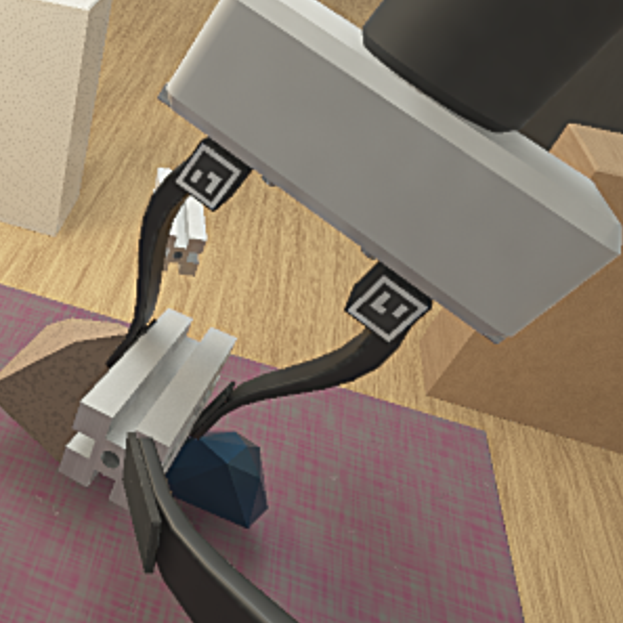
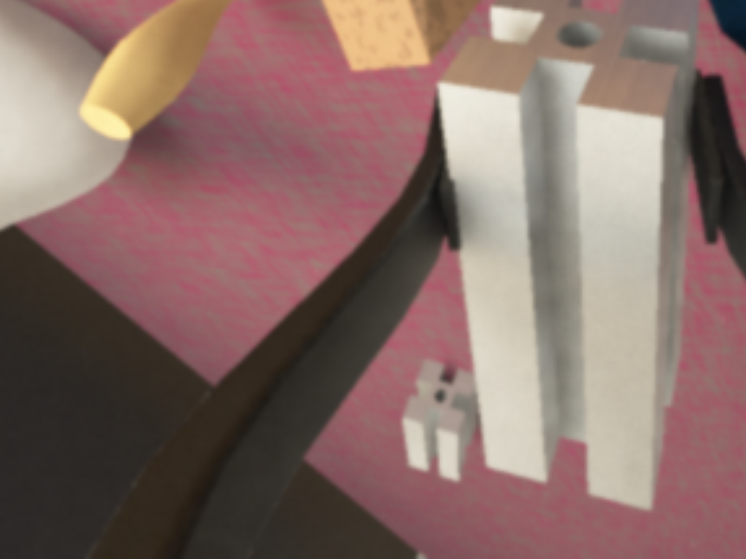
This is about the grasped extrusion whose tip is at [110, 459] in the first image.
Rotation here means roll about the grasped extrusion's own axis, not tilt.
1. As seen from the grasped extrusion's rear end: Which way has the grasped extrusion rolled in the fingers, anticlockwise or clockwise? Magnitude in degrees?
Clockwise, 16°
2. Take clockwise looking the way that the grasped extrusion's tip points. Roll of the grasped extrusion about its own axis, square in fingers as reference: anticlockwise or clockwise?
Clockwise
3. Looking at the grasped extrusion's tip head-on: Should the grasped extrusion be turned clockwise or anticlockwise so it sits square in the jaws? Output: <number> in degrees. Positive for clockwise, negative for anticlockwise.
16
